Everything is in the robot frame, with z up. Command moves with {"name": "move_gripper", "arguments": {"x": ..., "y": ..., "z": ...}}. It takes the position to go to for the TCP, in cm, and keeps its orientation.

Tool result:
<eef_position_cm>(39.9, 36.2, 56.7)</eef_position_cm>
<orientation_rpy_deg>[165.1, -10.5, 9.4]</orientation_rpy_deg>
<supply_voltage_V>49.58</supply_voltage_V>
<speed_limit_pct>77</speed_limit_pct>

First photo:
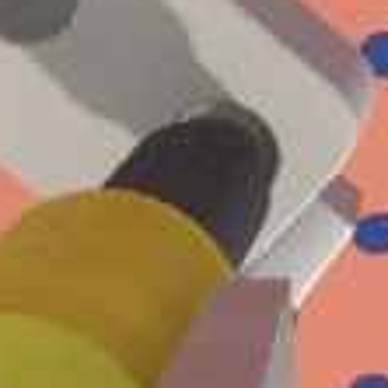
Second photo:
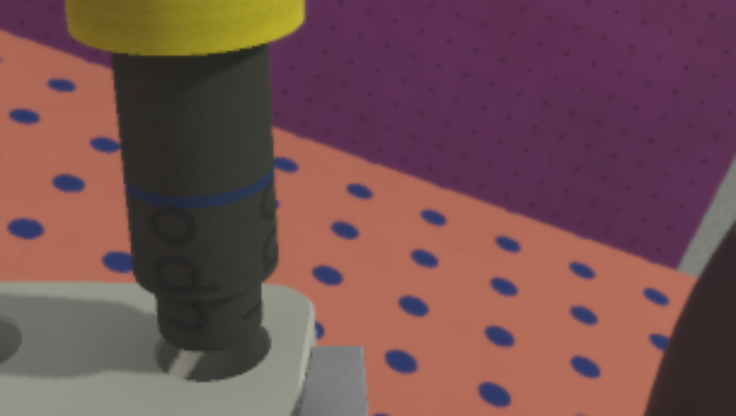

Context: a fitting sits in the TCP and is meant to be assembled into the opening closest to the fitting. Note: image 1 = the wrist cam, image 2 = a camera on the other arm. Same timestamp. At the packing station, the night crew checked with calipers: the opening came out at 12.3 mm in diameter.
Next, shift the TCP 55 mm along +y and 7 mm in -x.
{"name": "move_gripper", "arguments": {"x": 39.2, "y": 41.7, "z": 56.7}}
